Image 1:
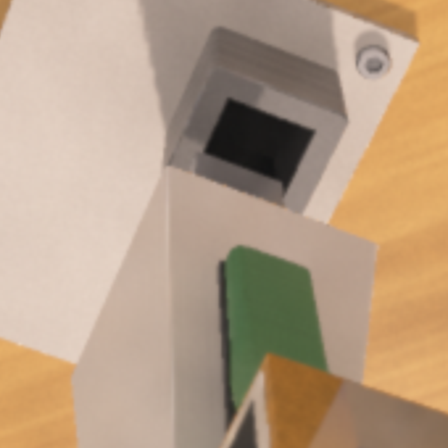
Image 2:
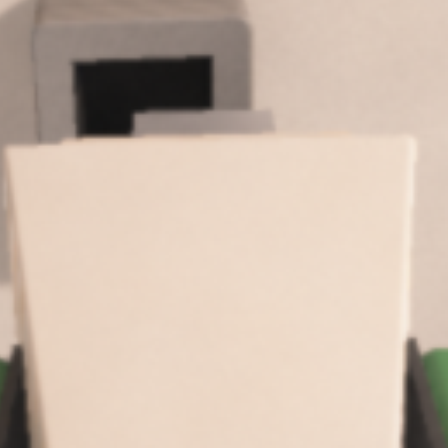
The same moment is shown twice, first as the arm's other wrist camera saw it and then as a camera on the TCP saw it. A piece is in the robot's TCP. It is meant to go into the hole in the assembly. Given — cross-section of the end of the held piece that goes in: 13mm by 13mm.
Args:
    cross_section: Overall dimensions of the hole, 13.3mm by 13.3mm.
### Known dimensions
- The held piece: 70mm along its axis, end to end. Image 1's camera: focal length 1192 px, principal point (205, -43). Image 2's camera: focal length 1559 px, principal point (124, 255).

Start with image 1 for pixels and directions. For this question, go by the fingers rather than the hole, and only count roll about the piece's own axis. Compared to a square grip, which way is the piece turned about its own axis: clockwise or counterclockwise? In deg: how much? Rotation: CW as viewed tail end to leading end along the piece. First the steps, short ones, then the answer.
Across its leading end, its midline runs from (181, 187) to (261, 217)
Square in the fingers, that would run from (181, 187) to (261, 217)
So it's rolled about 0°
Answer: 0°

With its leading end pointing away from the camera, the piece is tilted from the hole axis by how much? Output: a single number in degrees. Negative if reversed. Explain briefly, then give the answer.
Leading end at (221, 202)
30 mm back along its center line: (220, 330)
If it were straight, that would be at (219, 335)
The difference has a component of 5.3 px closer to the camera
At about 7.11 px/mm, that's 5.3 / 7.11 = 0.7 mm
Its tail end leans asin(0.7 / 30) = 1° that way, so its leading end points farther from the camera
Answer: 1

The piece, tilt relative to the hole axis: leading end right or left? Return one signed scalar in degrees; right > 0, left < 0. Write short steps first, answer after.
Leading end at (221, 202)
30 mm back along its center line: (220, 330)
If it were straight, that would be at (219, 335)
The difference has a component of 1.1 px right
At about 8.47 px/mm, that's 1.1 / 8.47 = 0.1 mm
Its tail end leans asin(0.1 / 30) = 0° that way
Answer: 0

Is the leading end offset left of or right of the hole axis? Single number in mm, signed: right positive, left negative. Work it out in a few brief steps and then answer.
Leading end at (221, 202), hole at (253, 153)
Gap along the axis ≈ 6.7 mm
Pushed straight in, it lands at (222, 178)
Its miss has a component of 31.7 px left
Scale that way ≈ 6.82 px/mm
Offset = 31.7 / 6.82 = 4.6 mm
Answer: -4.6

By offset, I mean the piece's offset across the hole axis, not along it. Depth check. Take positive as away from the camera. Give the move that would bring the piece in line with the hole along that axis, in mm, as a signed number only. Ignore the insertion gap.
-4.1

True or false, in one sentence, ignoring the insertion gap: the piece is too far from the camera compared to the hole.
True, it is too far from the camera.
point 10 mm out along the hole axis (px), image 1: (254, 188)
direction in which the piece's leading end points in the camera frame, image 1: [0.02, -0.31, 0.95]
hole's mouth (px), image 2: (144, 124)
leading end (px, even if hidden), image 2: (204, 172)
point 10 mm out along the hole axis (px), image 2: (145, 161)
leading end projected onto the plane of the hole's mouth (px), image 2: (201, 147)

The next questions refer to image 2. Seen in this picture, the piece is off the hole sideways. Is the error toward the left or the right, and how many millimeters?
Toward the right, 5.5 mm

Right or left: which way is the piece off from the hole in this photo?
It's off to the right.
